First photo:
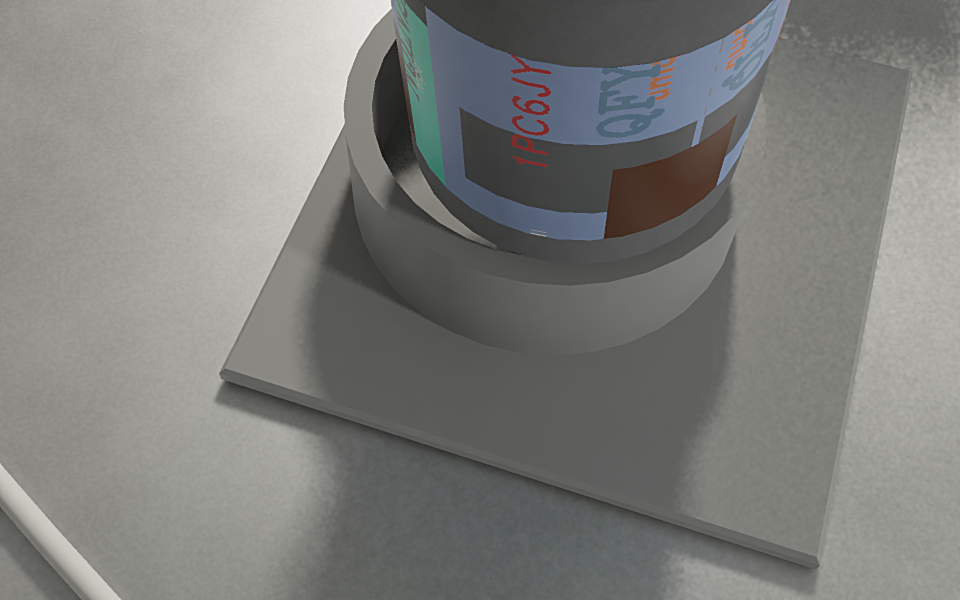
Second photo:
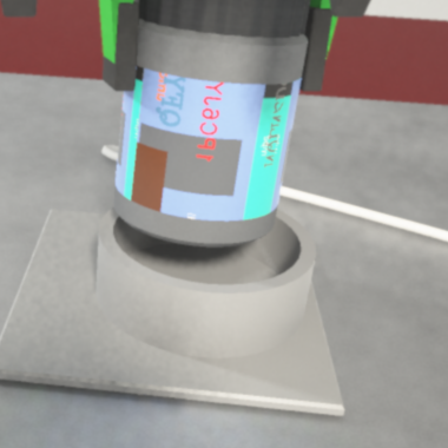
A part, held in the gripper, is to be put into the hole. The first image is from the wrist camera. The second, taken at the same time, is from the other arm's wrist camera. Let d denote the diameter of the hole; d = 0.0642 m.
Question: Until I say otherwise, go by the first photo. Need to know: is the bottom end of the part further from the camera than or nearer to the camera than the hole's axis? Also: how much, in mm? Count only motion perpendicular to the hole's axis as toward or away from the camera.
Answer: 7 mm nearer
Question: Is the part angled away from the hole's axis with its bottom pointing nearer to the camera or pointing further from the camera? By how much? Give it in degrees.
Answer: 5 degrees further
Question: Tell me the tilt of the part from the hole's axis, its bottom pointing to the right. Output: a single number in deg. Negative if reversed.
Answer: 2
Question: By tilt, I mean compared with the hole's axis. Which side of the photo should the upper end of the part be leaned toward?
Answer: The right.
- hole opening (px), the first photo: (555, 104)
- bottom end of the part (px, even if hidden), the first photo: (575, 123)
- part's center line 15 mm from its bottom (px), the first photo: (580, 69)
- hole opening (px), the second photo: (206, 234)
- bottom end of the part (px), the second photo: (192, 216)
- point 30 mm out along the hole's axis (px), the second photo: (216, 153)
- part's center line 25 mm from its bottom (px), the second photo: (202, 147)
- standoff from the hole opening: 4 mm
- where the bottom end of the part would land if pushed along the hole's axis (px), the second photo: (191, 225)
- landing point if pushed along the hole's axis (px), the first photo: (573, 136)
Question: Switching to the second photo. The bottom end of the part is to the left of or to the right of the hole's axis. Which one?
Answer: left
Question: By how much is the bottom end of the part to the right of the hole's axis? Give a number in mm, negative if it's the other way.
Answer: -5
